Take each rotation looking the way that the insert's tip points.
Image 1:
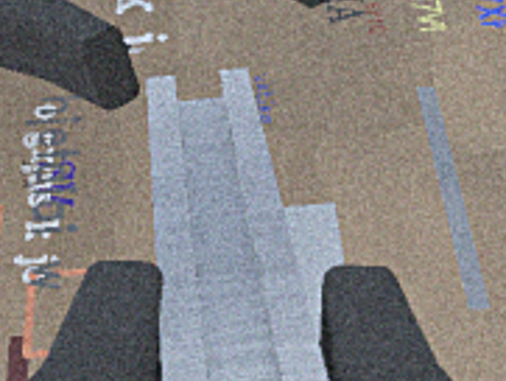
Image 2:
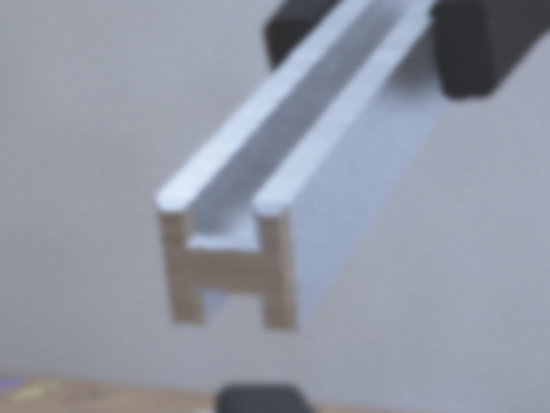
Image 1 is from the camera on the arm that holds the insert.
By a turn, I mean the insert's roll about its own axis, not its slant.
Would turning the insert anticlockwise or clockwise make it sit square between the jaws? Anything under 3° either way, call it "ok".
clockwise
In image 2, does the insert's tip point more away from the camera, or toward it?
toward
